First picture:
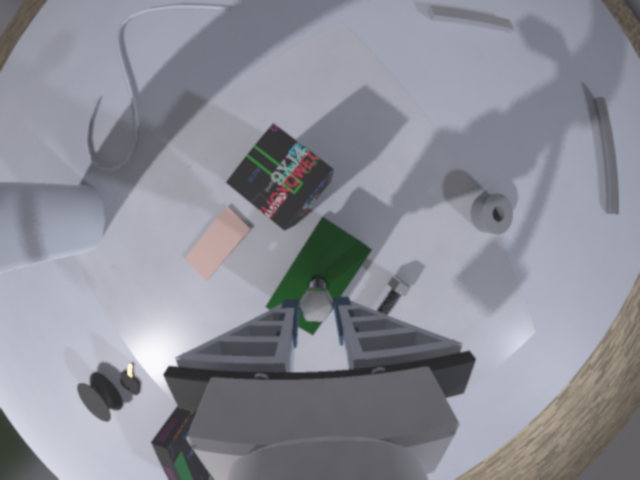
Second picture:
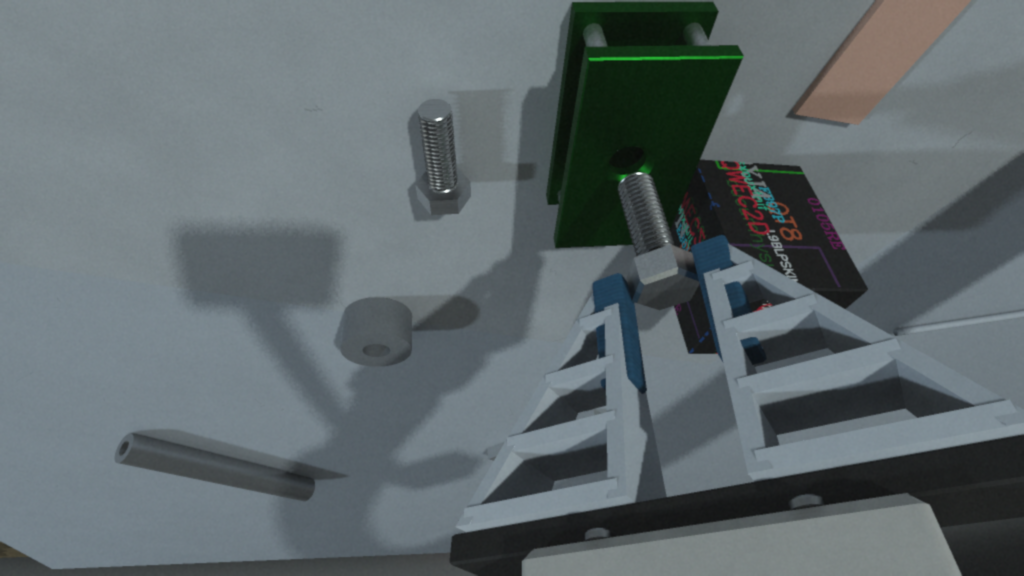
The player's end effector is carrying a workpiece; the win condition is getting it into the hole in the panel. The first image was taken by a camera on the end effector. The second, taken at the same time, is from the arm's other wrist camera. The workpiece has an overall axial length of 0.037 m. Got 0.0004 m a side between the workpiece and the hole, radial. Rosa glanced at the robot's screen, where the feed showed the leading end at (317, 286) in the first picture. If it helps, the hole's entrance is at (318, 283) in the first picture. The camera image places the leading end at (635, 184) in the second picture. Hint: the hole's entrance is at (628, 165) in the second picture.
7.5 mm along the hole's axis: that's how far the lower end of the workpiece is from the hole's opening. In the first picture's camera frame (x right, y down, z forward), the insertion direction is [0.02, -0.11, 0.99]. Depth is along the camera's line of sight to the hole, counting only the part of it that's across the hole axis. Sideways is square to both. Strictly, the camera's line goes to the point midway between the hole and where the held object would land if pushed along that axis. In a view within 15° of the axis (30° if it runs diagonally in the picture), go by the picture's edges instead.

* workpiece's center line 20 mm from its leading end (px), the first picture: (316, 296)
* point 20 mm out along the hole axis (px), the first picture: (317, 292)
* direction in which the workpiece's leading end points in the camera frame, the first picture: [0.02, -0.11, 0.99]
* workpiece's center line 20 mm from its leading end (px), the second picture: (651, 239)
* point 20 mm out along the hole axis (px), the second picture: (644, 218)
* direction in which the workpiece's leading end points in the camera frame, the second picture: [-0.09, -0.82, 0.57]
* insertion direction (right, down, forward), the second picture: [-0.09, -0.82, 0.57]
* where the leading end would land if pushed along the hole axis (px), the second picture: (629, 165)
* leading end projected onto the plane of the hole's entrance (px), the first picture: (318, 283)
